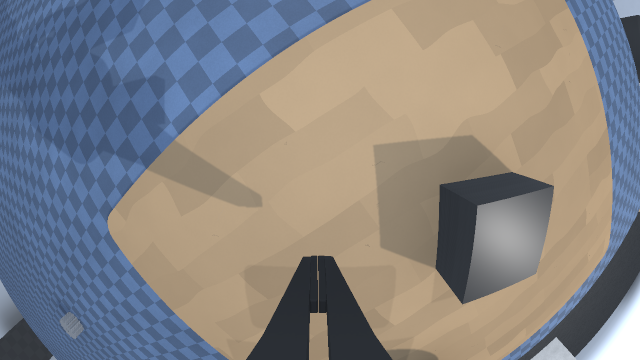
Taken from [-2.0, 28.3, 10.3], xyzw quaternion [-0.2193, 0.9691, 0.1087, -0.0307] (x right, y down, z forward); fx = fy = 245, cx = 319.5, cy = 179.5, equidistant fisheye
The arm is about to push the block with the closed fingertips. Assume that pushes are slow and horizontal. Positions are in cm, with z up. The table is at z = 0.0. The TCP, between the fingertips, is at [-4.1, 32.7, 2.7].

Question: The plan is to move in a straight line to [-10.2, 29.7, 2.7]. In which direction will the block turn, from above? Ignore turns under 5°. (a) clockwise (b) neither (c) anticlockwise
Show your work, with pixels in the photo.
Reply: The push goes from [317, 261] to [477, 247].
In the photo, it goes mostly right.
The center of mass is at [494, 232]. Projected to the push's height, it's at [506, 241].
The push's line passes through the center of mass.
Pushing right, through the center of mass, slides it with almost no turn.
Answer: b
